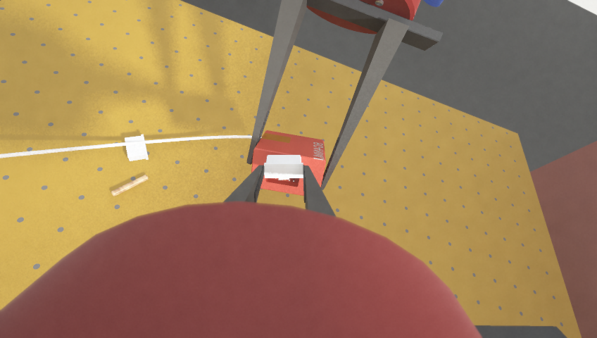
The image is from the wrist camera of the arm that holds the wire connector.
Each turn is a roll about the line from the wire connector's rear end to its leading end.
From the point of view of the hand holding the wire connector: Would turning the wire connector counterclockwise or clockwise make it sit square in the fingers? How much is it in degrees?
counterclockwise, 0.1°
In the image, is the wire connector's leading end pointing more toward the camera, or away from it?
away
